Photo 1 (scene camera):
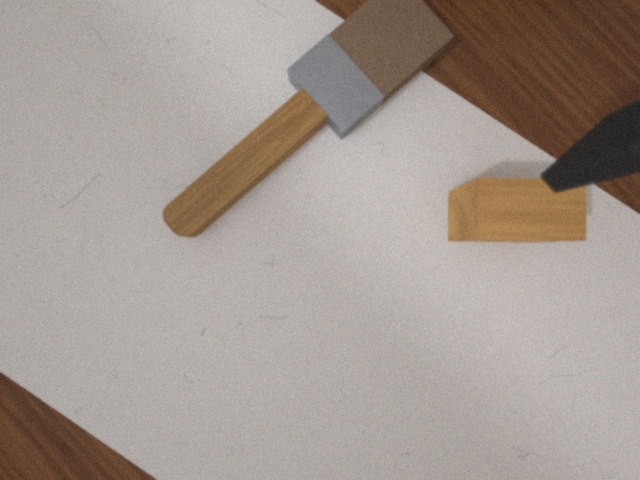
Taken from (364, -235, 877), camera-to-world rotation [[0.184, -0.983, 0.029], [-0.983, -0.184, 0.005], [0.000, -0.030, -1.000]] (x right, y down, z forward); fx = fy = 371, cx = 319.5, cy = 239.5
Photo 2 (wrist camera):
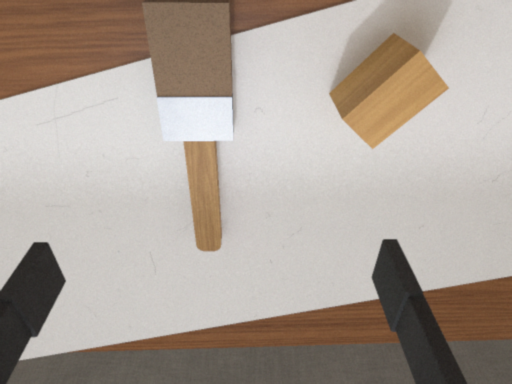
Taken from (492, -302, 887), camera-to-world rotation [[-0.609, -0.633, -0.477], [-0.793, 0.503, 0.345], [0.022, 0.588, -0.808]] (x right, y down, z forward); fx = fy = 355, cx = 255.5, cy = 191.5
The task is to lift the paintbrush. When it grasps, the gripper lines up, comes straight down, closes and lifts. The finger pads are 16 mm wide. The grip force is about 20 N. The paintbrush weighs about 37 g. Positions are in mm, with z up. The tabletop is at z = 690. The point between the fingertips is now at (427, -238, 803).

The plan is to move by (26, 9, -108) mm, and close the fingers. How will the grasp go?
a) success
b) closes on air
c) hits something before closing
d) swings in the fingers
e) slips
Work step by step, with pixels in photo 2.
Open fingertips: (90, 99) and (284, 98)
Their height above the table: 5 mm
Way in: clear.
The fingers overlap it by 8 mm from their tips.
Width at the pads: 40 mm
Once gripped, the pads press on it head-on.
Weight: about 37 g
Center of mass: (199, 131), 21 mm horizontally from the middle of where it's gripped
The pads can hold that.
Answer: a
